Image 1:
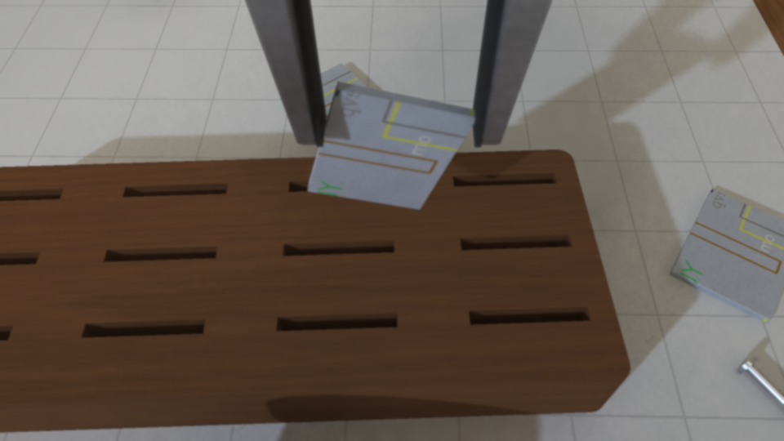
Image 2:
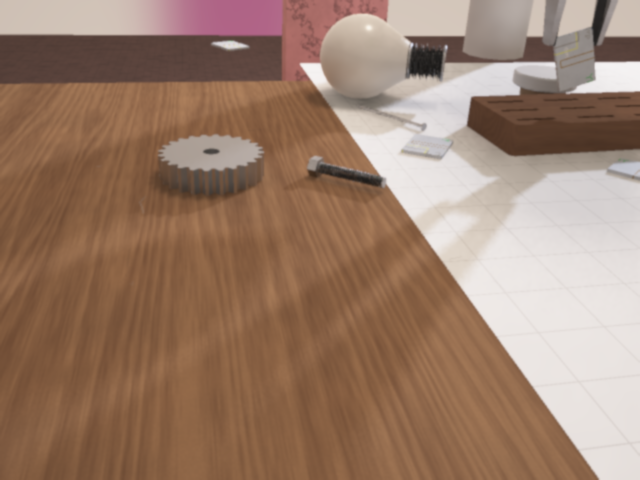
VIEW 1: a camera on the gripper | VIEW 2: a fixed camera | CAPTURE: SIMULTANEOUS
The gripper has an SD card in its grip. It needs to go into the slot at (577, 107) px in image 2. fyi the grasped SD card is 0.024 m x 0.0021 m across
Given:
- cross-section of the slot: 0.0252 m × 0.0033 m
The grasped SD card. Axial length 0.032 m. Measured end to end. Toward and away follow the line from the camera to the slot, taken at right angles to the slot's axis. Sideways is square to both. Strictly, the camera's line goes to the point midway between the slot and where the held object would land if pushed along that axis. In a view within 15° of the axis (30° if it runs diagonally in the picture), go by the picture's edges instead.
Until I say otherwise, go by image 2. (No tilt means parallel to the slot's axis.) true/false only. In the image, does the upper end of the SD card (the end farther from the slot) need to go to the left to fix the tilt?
false
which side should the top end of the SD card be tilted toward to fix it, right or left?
right
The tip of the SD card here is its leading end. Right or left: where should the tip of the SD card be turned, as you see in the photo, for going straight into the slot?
left
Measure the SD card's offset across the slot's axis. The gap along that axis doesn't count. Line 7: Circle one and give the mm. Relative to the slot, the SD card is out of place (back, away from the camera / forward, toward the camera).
Forward, toward the camera, 6.4 mm
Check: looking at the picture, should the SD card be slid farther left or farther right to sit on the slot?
Farther right
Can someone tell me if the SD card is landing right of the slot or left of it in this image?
It's landing left of it.
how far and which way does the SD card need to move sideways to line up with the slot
3.4 mm right
